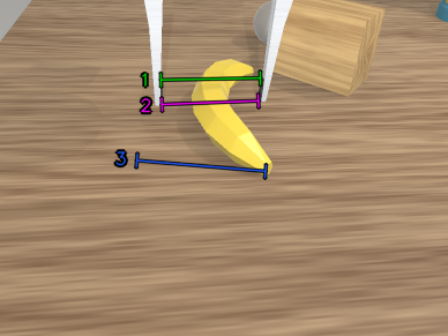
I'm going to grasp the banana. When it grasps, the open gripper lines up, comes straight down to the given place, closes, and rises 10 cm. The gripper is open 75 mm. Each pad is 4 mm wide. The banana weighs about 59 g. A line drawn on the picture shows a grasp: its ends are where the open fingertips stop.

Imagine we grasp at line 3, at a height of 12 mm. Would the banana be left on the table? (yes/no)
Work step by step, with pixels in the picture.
Open fingertips: (136, 160) and (265, 171)
Way in: clear.
Between the pads: nothing. They close 13 mm to the side of it.
Answer: yes
